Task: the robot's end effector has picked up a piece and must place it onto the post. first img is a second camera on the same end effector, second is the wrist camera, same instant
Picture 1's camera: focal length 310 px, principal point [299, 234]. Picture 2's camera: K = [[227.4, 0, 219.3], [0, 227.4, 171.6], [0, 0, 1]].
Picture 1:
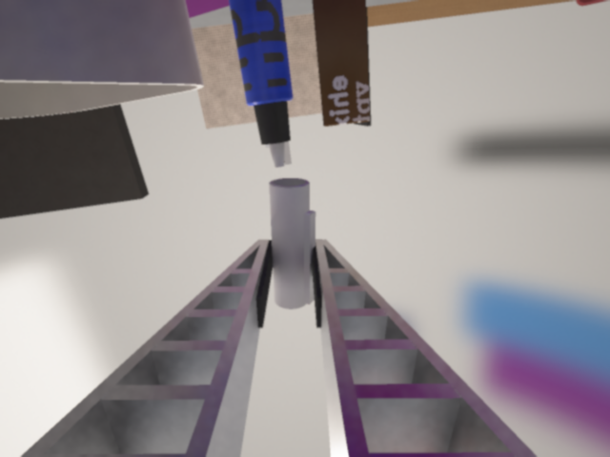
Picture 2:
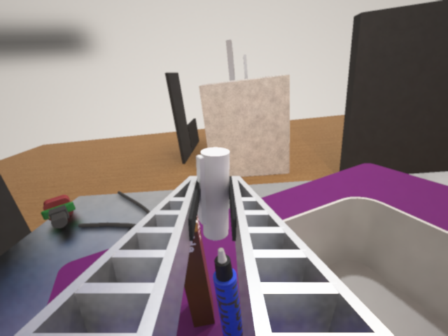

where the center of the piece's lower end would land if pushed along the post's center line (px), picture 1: [286, 162]
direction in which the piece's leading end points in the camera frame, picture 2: [0.00, 0.92, 0.38]
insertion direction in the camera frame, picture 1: [-0.12, -0.92, -0.38]
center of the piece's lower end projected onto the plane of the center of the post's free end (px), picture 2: [217, 242]
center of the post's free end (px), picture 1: [279, 166]
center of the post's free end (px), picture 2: [220, 249]
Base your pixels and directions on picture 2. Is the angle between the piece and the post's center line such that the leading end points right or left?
left
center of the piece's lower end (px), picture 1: [289, 182]
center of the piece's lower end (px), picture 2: [215, 232]
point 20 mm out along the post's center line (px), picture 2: [216, 219]
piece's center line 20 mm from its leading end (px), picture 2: [215, 202]
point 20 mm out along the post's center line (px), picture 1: [288, 223]
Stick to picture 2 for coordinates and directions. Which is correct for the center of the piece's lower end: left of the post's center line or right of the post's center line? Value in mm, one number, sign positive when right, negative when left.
-1.4
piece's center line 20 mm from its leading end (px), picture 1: [290, 234]
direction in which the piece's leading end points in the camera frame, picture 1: [-0.01, -0.92, -0.38]
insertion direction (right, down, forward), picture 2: [0.12, 0.92, 0.38]
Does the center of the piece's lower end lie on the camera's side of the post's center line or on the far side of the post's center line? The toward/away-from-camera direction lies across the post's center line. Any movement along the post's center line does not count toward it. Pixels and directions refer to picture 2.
far side
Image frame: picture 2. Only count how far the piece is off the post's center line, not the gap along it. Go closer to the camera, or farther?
Closer.
